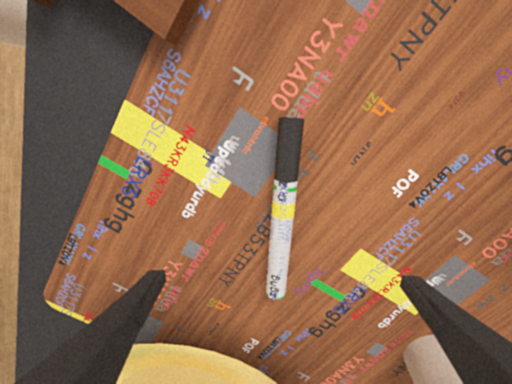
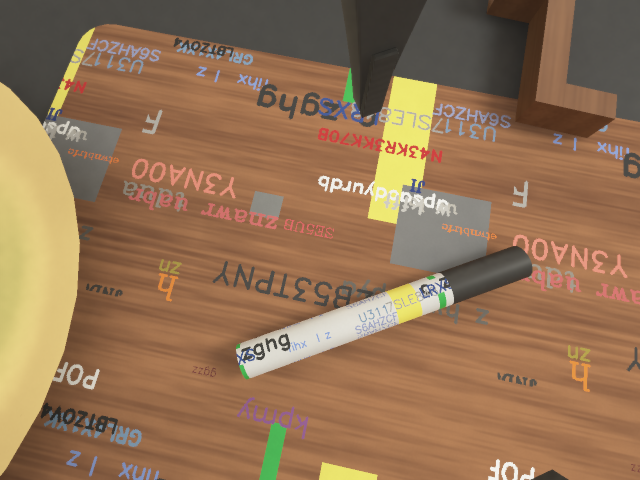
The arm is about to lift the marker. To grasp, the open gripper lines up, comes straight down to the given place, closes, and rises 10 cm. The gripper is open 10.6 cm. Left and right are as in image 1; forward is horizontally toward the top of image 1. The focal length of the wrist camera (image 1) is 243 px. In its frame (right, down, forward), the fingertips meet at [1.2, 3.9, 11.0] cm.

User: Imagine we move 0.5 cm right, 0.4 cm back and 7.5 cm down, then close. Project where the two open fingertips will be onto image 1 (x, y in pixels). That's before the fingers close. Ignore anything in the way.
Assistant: [210, 210] and [352, 213]

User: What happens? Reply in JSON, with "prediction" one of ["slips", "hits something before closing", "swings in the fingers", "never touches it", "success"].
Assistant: {"prediction": "success"}
